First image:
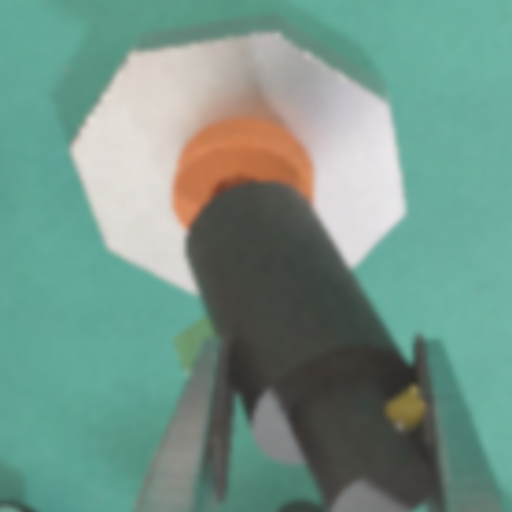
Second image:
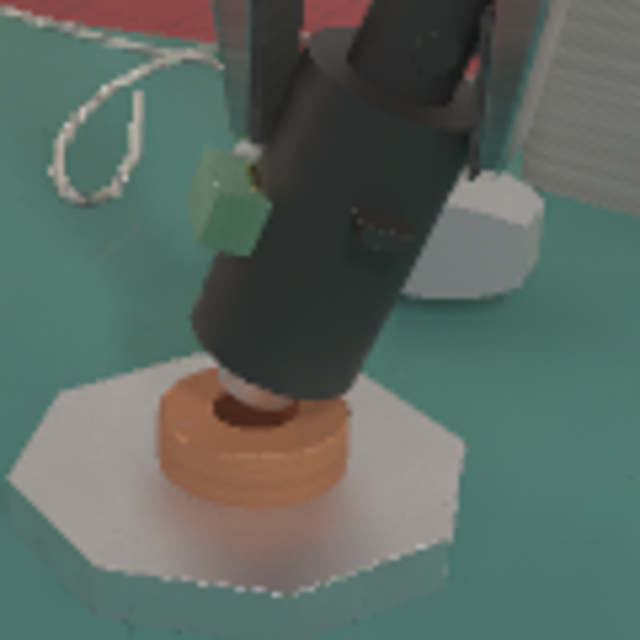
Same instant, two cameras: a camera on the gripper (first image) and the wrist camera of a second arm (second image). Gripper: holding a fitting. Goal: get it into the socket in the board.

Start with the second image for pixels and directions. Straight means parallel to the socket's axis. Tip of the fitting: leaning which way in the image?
Left
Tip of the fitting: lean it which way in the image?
Right
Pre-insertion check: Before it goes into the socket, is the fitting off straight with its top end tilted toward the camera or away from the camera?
Its top end is tilted 5° toward the camera.
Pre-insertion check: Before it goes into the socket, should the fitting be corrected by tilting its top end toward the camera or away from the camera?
Its top end should be tilted 5° away from the camera.
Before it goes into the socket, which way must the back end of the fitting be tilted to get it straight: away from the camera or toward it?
The back end must be tilted 5° away from the camera.
